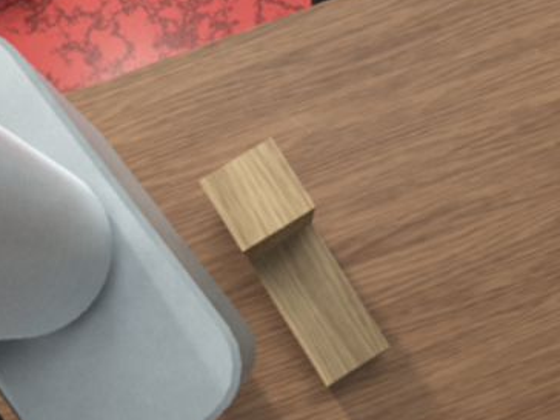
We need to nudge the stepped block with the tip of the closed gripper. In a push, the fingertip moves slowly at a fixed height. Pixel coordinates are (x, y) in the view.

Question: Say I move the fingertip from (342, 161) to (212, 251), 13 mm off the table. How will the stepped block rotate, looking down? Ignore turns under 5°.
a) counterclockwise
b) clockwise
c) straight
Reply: a

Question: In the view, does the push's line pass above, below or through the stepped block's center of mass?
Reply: Above it

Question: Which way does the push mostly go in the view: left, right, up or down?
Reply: left
